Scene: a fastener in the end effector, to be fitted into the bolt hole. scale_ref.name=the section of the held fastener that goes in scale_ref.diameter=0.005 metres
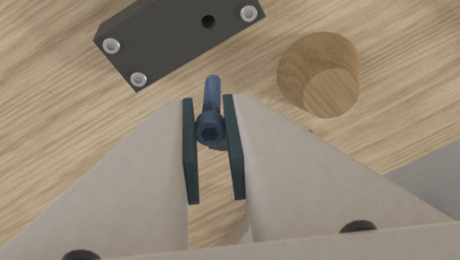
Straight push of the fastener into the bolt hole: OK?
Not yet. Swing the fastener's back end 5° right and 3° away from the camera, pivoting on its leading end. Move the fastener 0.0010 m right and 0.0021 m away from the camera. Then slide it straight in.
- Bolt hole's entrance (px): (208, 22)
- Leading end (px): (213, 81)
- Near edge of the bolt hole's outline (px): (207, 15)
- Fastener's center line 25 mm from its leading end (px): (210, 123)
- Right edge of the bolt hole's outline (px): (215, 21)
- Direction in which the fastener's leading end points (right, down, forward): [0.00, -0.52, 0.86]
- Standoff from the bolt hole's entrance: 0.0571 m
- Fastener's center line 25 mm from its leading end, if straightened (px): (218, 126)
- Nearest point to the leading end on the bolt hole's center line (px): (217, 87)
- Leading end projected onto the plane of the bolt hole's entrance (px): (205, 17)
